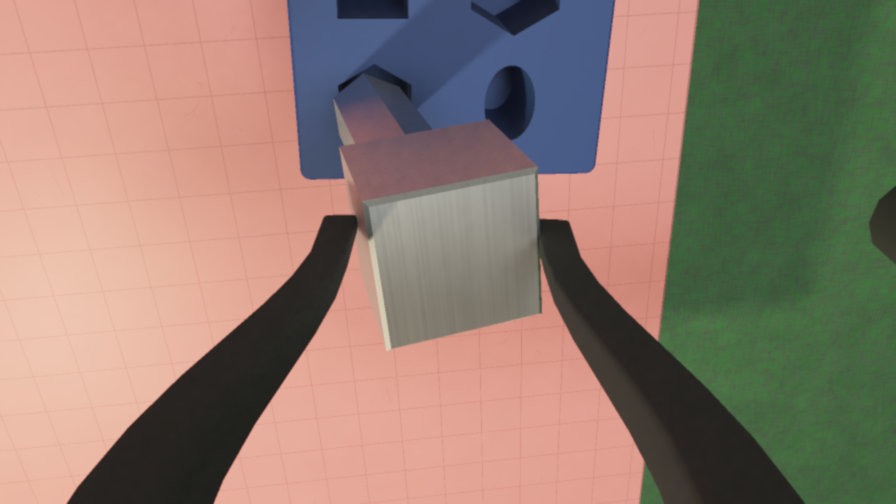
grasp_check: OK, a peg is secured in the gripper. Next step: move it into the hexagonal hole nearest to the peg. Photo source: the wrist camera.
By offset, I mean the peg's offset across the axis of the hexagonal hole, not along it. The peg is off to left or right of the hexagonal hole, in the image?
Left
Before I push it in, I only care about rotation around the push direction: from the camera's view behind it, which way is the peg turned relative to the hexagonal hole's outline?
Counterclockwise
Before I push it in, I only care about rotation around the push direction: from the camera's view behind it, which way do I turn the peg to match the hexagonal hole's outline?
Clockwise
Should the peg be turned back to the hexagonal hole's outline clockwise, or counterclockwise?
clockwise
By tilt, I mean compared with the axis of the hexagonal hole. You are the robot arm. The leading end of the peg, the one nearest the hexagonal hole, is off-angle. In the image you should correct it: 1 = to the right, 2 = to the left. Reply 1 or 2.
1
